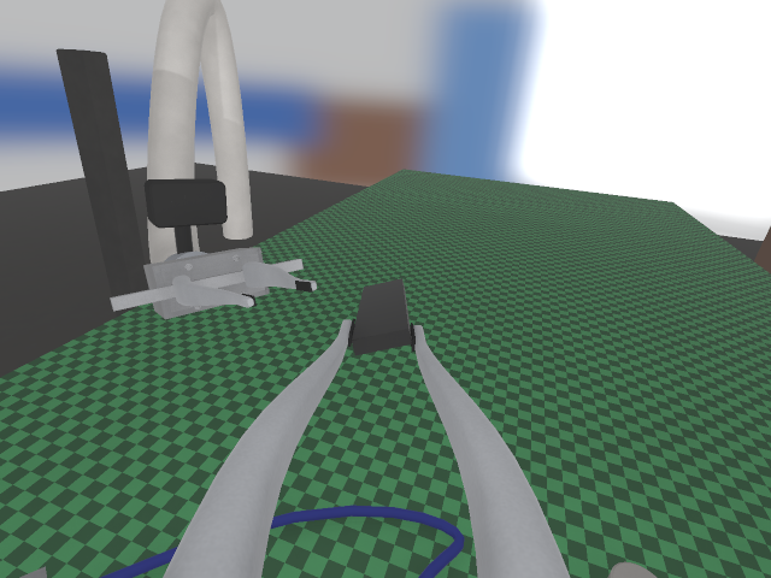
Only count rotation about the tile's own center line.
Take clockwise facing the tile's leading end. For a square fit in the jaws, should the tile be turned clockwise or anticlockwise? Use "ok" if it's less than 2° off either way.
anticlockwise
